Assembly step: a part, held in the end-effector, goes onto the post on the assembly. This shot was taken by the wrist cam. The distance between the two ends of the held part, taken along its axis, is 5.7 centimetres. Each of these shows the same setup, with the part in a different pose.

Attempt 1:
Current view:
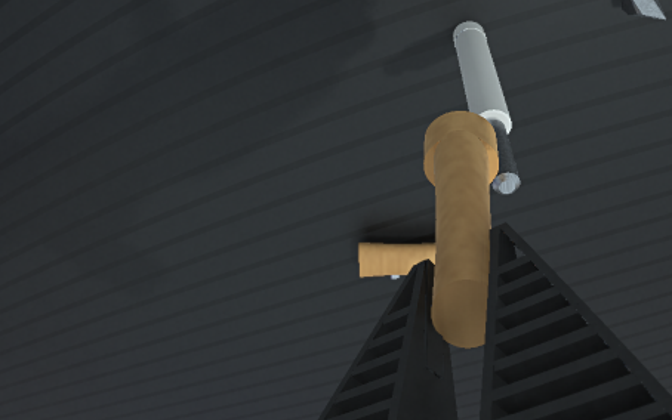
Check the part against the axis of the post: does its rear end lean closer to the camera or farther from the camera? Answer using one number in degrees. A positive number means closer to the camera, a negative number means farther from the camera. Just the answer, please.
-0.7

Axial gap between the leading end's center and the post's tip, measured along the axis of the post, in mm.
1 mm

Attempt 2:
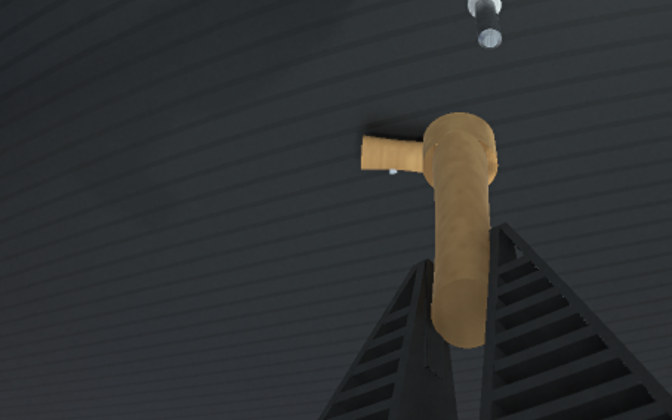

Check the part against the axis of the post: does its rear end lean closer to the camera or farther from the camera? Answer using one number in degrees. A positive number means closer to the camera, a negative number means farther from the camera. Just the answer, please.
0.3

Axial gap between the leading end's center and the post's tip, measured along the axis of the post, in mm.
57 mm

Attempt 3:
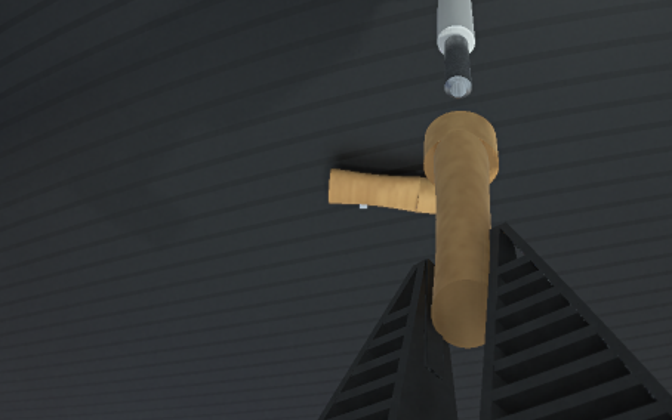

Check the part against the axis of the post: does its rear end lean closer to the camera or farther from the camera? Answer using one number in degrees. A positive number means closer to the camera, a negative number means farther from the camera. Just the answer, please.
0.0

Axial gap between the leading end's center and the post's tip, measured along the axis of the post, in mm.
25 mm

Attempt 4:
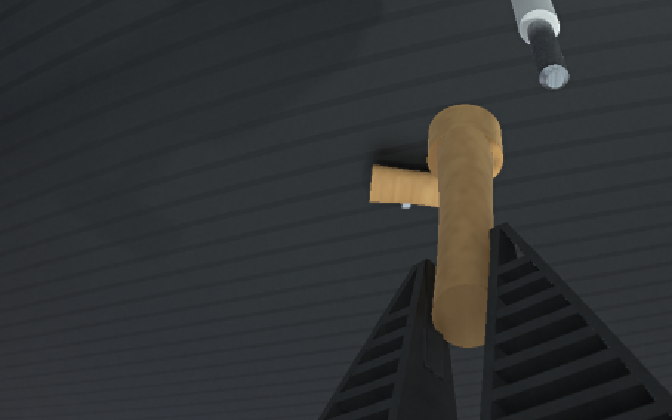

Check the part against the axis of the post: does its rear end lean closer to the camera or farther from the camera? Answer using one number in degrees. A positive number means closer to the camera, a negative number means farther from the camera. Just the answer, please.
-2.1

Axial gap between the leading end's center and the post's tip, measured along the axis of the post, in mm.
9 mm

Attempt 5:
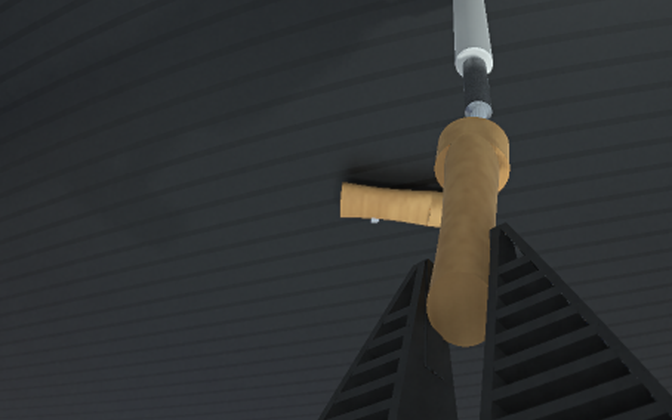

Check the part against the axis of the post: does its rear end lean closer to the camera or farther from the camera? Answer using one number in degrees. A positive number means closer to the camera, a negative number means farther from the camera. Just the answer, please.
3.7

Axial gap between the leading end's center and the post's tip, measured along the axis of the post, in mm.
20 mm

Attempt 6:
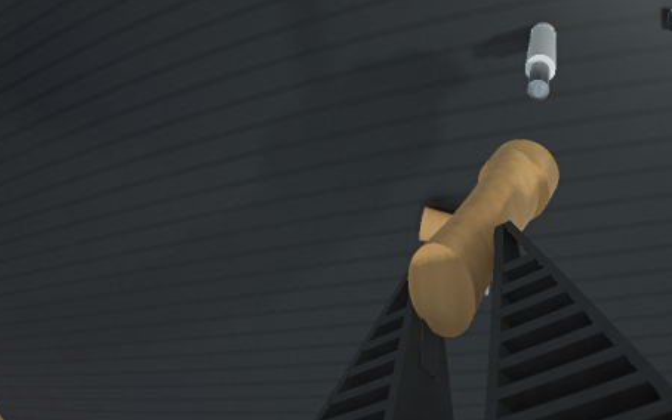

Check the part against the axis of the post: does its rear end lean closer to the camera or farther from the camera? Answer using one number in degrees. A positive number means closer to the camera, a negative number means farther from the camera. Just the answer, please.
-1.1

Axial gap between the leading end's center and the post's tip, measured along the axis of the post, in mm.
69 mm

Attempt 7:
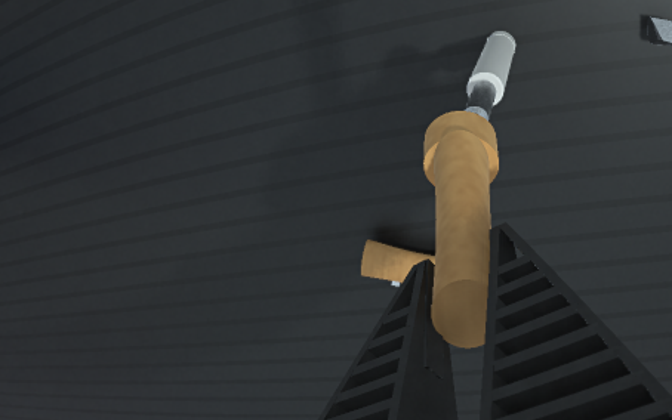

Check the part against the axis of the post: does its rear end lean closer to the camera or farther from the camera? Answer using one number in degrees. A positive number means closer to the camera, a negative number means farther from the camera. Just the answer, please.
-11.0

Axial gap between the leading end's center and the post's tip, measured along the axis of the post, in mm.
21 mm

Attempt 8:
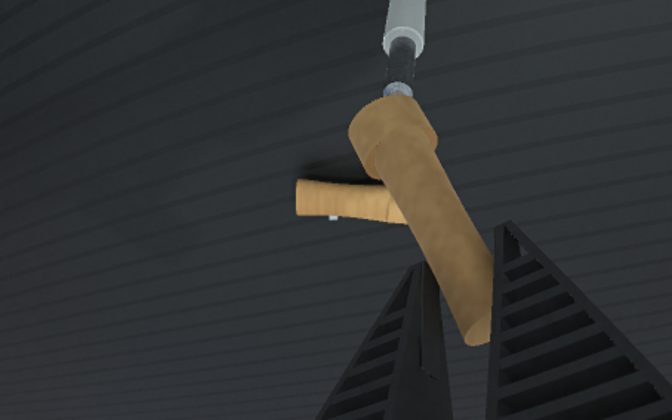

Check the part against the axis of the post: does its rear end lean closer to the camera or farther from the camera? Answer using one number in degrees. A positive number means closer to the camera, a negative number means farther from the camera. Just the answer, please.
-13.9

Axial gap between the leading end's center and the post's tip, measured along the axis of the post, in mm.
15 mm
